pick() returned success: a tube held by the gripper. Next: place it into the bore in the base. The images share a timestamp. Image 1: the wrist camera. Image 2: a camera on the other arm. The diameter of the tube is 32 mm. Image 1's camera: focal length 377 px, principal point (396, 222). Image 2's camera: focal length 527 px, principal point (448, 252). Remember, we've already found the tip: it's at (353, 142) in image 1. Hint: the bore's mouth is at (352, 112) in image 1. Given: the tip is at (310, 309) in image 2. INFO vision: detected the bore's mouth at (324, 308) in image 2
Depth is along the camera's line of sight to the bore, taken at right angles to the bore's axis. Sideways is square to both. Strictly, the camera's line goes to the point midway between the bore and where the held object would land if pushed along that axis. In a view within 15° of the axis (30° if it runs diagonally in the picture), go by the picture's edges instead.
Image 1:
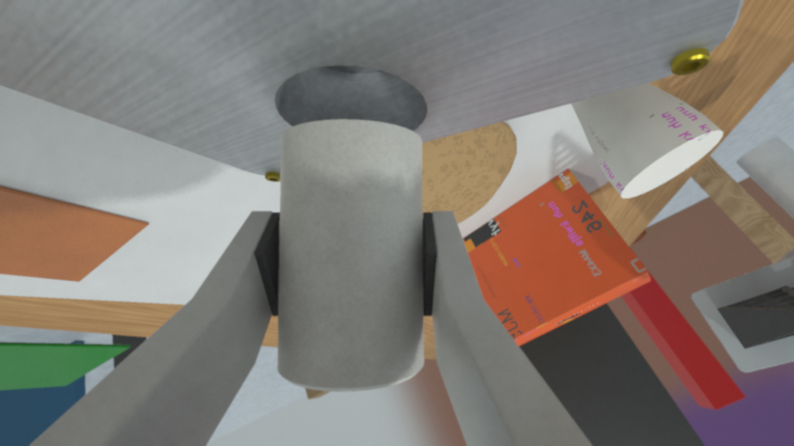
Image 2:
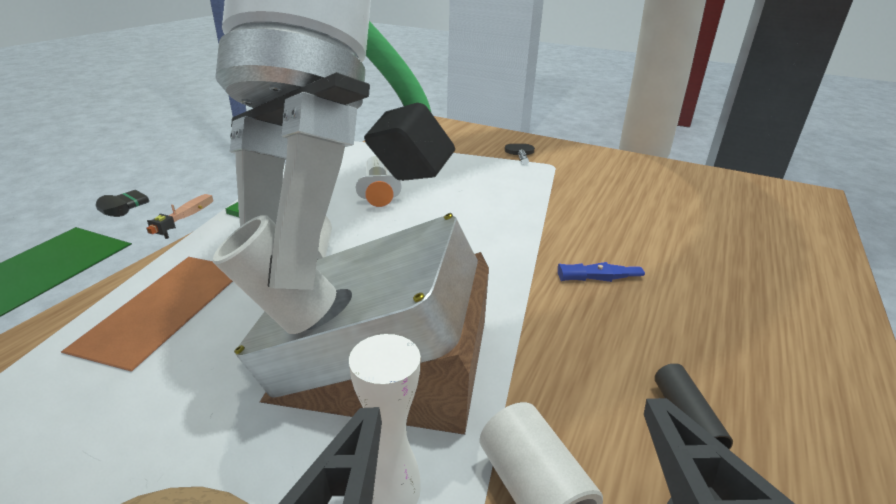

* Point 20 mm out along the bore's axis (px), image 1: (350, 199)
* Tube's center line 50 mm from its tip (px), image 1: (352, 362)
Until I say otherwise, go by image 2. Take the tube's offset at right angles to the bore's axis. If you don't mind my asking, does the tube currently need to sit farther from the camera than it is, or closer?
farther
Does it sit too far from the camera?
No.
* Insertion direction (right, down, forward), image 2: [0.42, 0.81, 0.41]
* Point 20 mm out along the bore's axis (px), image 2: (303, 278)
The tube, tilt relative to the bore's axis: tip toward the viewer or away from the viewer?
Away
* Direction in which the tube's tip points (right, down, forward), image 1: [0.00, -1.00, 0.07]
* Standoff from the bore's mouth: 5 mm
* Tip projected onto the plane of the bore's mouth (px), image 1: (353, 124)
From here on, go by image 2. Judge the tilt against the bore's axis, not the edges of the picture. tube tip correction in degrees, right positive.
-9
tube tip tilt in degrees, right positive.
9
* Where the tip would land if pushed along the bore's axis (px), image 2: (315, 315)
